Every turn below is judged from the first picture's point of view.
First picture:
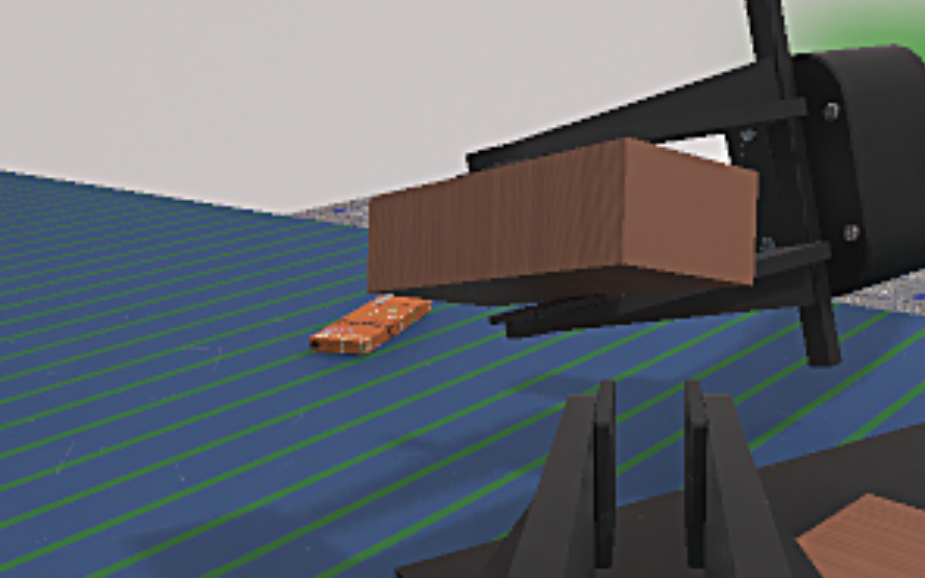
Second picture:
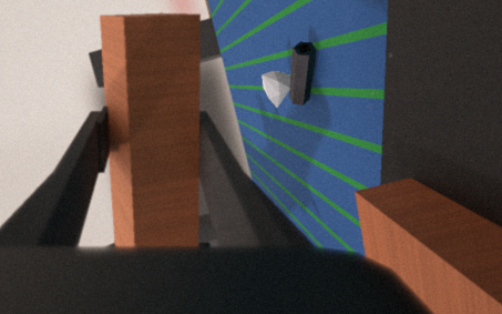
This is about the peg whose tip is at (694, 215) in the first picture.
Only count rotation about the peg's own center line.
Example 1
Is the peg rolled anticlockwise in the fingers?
No

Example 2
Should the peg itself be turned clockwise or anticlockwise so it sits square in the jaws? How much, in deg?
Anticlockwise, 17°

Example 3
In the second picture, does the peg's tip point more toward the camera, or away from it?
Away
